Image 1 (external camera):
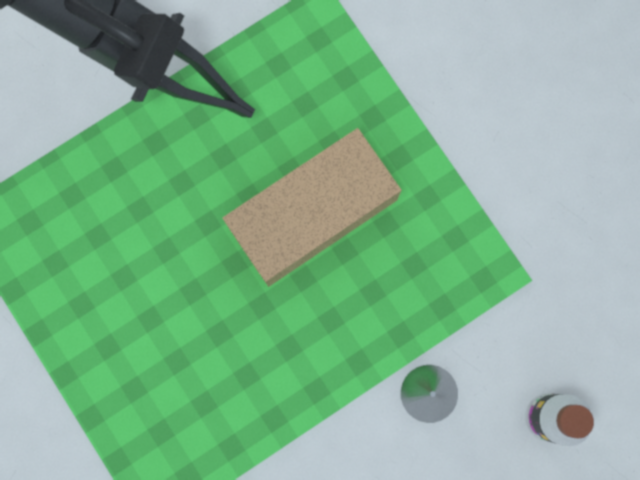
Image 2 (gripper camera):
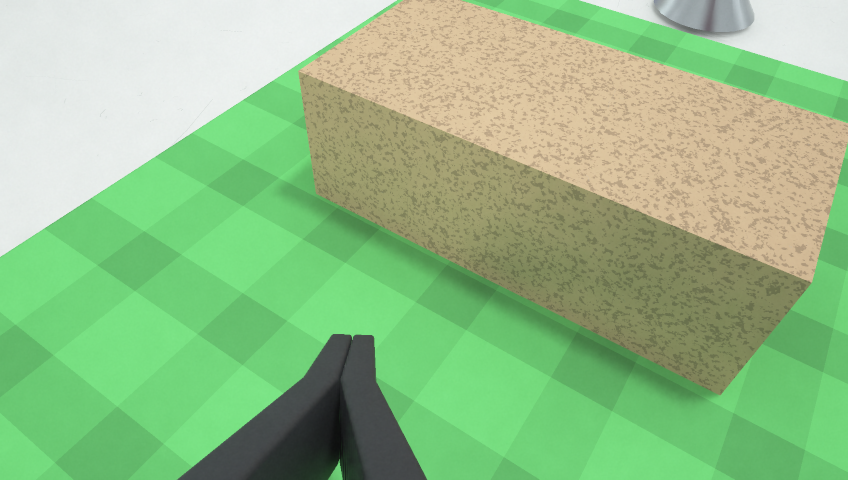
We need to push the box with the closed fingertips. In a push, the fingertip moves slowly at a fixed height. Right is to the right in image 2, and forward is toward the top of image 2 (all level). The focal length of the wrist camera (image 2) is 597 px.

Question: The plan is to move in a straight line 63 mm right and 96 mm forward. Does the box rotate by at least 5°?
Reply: No.

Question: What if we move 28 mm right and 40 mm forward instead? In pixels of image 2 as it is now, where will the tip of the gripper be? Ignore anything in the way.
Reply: (474, 238)

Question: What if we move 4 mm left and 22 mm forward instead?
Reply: (341, 292)

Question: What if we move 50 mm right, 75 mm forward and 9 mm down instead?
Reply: (536, 176)

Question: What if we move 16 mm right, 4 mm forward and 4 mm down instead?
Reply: (428, 370)
